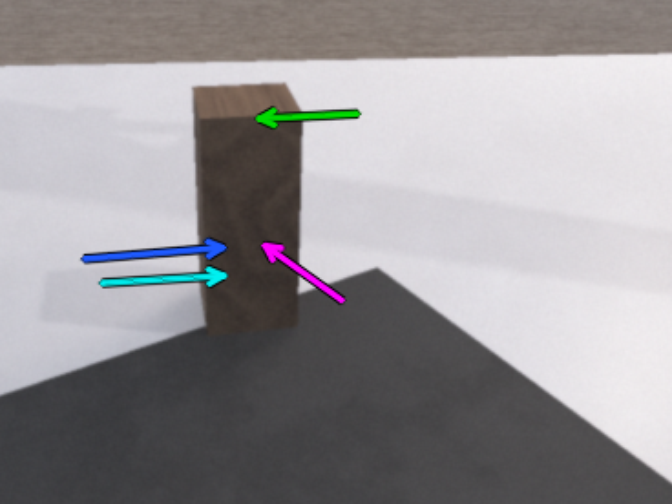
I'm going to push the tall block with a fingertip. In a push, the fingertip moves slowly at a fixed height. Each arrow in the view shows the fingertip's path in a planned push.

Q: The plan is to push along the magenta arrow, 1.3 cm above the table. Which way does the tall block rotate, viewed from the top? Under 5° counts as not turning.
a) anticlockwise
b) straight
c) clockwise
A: a
